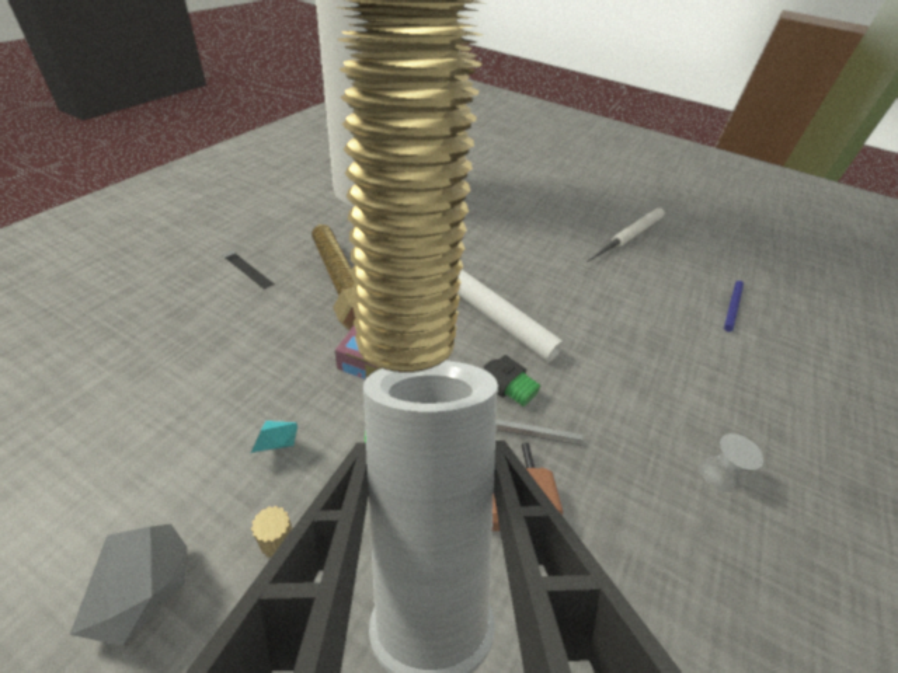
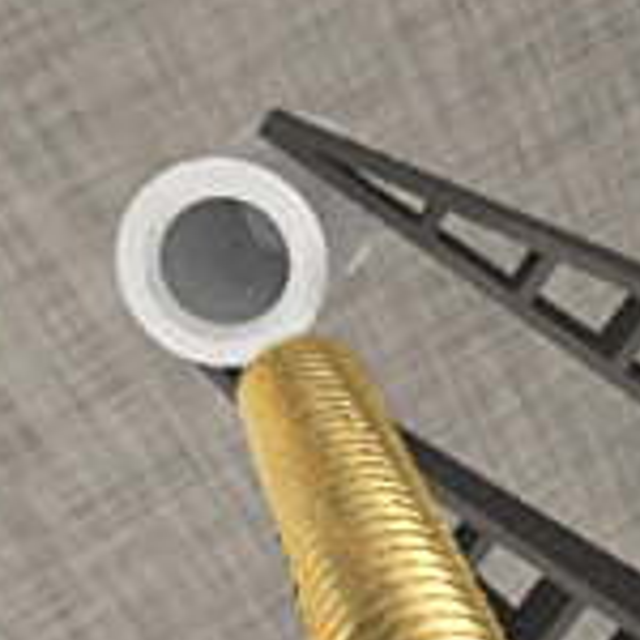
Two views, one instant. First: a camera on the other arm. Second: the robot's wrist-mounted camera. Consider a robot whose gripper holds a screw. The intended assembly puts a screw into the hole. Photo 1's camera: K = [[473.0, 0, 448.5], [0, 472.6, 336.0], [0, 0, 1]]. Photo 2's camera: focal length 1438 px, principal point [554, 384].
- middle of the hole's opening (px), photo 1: [430, 382]
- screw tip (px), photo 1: [406, 344]
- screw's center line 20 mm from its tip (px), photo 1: [408, 224]
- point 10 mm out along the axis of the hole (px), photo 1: [430, 335]
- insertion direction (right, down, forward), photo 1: [0.00, 0.96, 0.29]
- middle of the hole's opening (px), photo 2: [222, 264]
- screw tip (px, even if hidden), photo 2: [303, 390]
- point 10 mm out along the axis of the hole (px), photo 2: [205, 278]
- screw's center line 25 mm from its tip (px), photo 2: [339, 481]
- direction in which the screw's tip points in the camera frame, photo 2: [-0.31, -0.38, 0.87]
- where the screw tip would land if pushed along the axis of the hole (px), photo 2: [318, 363]
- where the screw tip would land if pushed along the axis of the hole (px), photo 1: [407, 421]
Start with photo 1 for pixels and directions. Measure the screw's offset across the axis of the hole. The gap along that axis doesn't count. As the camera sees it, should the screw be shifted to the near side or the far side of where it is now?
the far side
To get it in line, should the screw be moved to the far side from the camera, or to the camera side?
To the far side from the camera, 17.2 mm.
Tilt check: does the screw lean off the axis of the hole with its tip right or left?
left
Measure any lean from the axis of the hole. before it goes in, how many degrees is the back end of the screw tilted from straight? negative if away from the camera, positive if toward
+19°
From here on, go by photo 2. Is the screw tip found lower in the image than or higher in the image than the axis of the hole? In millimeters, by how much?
13.2 mm lower
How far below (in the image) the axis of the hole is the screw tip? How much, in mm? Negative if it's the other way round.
13.2
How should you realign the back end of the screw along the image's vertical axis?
Tilt it up
